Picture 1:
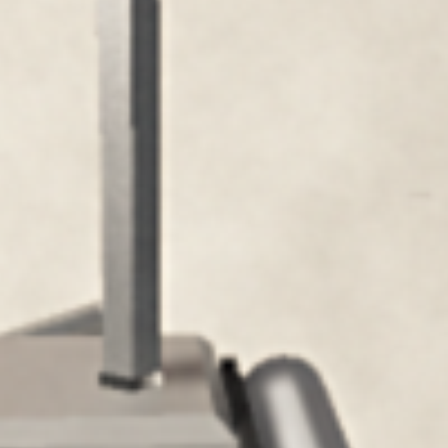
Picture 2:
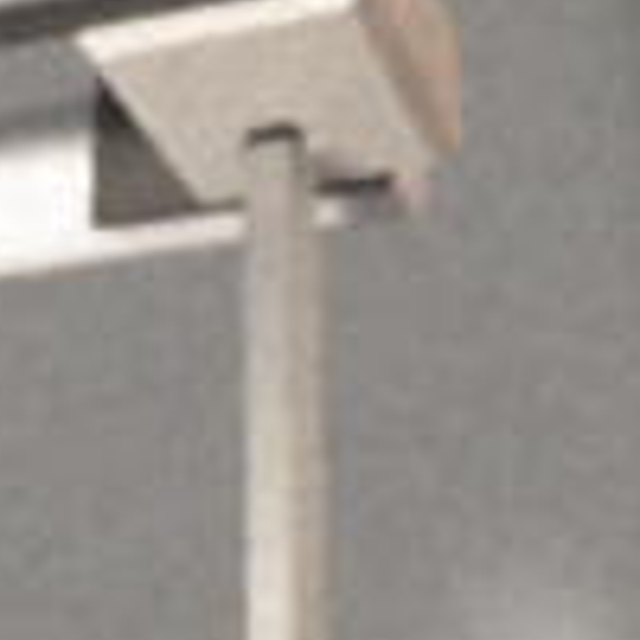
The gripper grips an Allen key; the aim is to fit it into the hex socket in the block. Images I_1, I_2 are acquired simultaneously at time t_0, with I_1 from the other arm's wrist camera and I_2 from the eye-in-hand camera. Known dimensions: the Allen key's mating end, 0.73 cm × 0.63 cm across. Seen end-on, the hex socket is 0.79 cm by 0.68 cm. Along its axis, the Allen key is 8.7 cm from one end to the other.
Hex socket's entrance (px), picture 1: (129, 378)
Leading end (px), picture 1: (131, 368)
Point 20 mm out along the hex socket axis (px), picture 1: (128, 203)
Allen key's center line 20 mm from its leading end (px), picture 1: (130, 193)
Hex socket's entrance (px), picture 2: (279, 143)
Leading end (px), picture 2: (279, 155)
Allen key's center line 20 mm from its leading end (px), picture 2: (281, 346)
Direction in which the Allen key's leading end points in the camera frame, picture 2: [0.00, -0.91, 0.42]
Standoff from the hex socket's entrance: 1 mm
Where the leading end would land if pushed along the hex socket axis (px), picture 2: (279, 145)
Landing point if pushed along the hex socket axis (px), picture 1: (131, 378)
